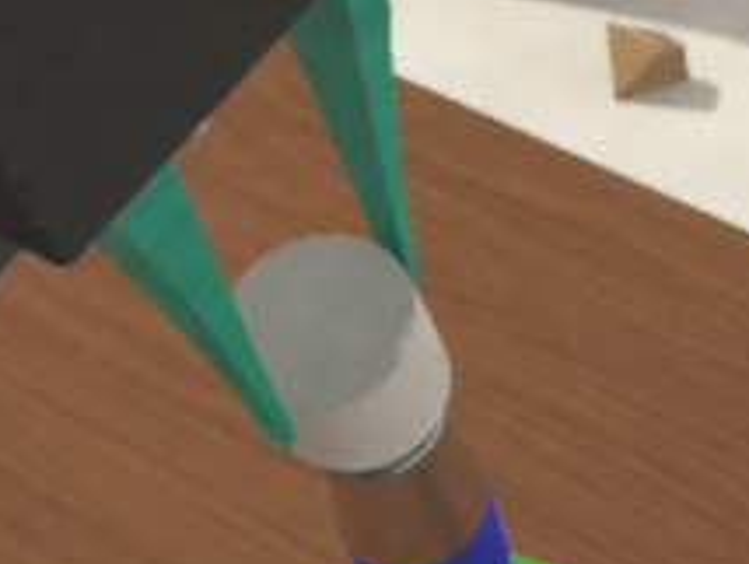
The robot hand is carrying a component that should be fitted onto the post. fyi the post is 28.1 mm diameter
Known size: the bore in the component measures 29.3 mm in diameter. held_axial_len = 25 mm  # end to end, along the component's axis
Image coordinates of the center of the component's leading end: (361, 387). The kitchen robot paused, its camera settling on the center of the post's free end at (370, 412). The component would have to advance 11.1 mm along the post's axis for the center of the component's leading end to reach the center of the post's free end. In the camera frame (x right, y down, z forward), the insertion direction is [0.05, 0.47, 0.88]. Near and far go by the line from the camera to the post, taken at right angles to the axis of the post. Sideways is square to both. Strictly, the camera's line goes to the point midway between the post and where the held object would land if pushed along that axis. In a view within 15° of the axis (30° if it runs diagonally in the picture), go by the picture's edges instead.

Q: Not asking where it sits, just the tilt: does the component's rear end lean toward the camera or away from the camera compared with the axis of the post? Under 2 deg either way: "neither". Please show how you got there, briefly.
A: If it were straight, the component would be seen about 34° from end-on
It's seen about 30° from end-on
Its rear end leans 34 - 30 = 4° toward the camera, so its leading end points away from the camera
Answer: Toward

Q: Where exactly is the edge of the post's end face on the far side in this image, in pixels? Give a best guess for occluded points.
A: (347, 359)

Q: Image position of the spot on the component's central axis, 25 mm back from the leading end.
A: (318, 322)

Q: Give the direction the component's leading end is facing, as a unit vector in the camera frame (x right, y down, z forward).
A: [0.09, 0.37, 0.92]

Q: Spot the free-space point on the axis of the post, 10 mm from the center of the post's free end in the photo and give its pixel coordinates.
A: (358, 385)

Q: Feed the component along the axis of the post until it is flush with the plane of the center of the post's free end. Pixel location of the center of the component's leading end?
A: (374, 417)

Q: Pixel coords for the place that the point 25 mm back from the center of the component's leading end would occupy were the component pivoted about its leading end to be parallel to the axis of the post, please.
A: (326, 308)
